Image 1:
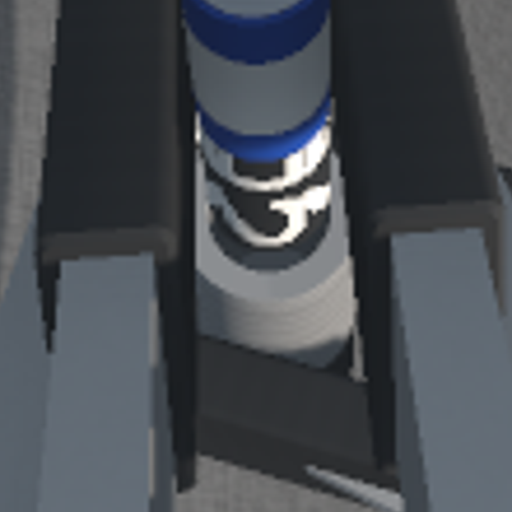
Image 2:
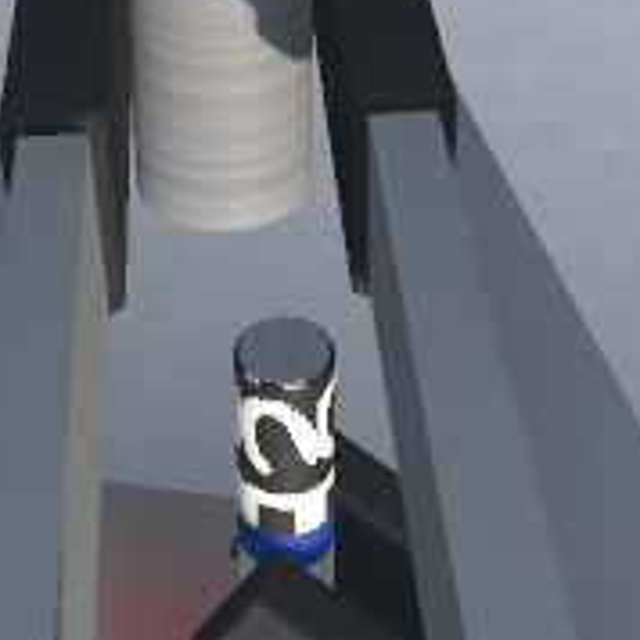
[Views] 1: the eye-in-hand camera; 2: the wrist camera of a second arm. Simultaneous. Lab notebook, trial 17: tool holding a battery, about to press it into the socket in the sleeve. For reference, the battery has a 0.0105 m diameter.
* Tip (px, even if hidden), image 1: [269, 194]
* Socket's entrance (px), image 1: [269, 212]
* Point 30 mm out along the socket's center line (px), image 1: [260, 82]
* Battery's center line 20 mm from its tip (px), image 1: [263, 99]
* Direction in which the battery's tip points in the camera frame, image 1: [-0.01, 0.55, 0.83]
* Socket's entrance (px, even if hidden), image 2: [224, 174]
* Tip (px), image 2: [284, 349]
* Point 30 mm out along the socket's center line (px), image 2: [230, 407]
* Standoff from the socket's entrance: 20 mm
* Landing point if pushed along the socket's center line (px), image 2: [283, 187]
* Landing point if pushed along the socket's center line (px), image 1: [274, 273]
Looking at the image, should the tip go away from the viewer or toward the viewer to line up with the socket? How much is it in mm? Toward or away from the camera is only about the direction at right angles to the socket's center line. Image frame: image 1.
6 mm away
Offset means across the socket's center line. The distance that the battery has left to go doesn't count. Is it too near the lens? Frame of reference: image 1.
Yes
